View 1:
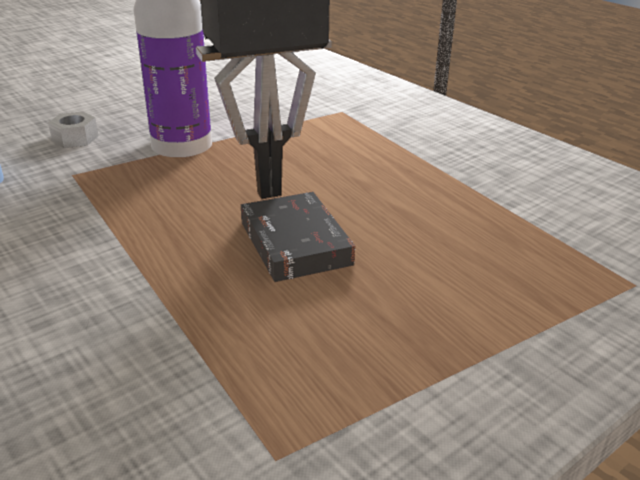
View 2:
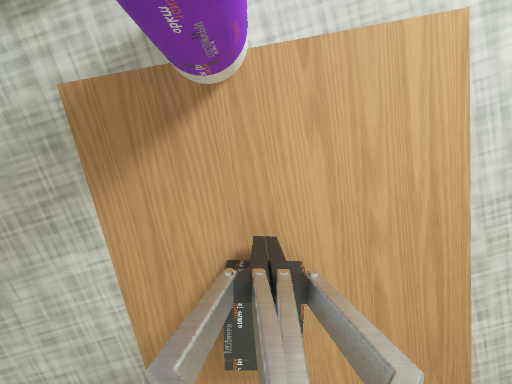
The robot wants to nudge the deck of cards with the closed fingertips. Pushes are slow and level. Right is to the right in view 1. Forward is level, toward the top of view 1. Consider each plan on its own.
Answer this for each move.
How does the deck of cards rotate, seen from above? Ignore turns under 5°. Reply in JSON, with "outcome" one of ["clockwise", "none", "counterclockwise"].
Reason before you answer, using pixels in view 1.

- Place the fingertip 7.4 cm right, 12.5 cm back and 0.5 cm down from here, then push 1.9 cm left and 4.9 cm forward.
Center of mass: [295, 233]
Path: [366, 289] to [337, 250]
Looking along the push, its line passes 2.3 cm right of the center of mass.
Pushing on the right turns it counterclockwise.
Answer: {"outcome": "counterclockwise"}

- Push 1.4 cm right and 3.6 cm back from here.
Center of mass: [295, 233]
Path: [269, 194] to [284, 216]
Looking along the push, its line passes 0.1 cm right of the center of mass.
That leaves almost no lever to turn it.
Answer: {"outcome": "none"}

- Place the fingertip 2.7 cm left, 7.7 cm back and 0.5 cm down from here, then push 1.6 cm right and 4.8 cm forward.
Center of mass: [295, 233]
Path: [227, 250] to [253, 217]
Looking along the push, its line passes 4.1 cm left of the center of mass.
Pushing on the left turns it clockwise.
Answer: {"outcome": "clockwise"}
